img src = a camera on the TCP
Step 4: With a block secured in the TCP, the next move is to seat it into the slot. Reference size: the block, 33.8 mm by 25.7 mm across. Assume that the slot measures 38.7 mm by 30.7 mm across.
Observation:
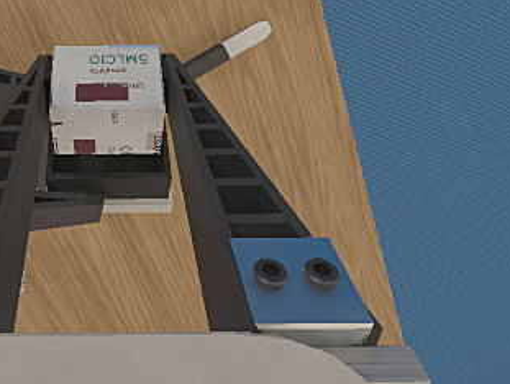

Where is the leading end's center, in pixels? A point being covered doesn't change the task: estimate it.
(107, 123)
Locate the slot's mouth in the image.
(107, 135)
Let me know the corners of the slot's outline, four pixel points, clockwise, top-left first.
(56, 102), (157, 100), (165, 172), (51, 173)
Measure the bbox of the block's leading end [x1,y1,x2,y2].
[58, 95, 156, 153]
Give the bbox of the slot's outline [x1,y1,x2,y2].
[51, 100, 165, 173]
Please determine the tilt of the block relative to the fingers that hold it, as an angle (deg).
70°
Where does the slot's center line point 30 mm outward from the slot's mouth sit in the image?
(107, 80)
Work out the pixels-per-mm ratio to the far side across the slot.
2.3
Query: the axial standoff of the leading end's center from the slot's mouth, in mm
10.5 mm
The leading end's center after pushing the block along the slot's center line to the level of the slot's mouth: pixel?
(107, 140)
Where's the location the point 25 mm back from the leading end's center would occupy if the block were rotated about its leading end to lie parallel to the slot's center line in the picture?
(106, 74)
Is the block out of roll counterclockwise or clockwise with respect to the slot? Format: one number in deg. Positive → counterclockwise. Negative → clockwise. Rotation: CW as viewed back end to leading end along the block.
0
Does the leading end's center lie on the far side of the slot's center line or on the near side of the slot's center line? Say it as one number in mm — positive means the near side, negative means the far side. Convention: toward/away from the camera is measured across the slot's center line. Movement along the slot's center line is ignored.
+2.3
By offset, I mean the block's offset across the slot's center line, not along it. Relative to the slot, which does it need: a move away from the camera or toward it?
away
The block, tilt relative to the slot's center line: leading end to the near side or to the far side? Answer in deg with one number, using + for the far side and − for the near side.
0
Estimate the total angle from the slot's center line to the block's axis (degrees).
0°
